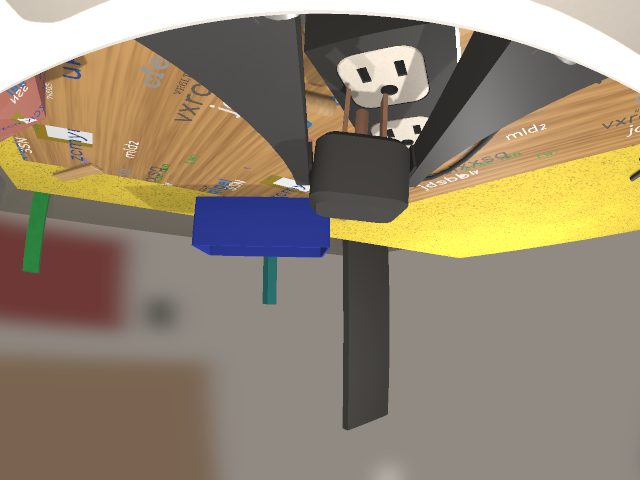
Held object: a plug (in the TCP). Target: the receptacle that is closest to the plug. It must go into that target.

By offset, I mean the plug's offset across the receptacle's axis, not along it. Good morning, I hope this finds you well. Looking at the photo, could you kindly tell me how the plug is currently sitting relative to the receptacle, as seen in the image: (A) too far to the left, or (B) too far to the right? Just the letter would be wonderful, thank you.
A

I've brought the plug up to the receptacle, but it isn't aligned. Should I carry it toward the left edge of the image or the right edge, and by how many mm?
The right edge, 8.4 mm

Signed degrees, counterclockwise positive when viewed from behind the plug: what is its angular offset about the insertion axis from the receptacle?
-23

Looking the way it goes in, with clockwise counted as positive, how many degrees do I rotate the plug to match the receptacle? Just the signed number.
-23

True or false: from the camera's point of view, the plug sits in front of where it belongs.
False

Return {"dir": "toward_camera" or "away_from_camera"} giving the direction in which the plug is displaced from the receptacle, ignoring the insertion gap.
{"dir": "away_from_camera"}

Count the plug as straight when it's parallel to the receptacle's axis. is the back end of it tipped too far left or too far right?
left
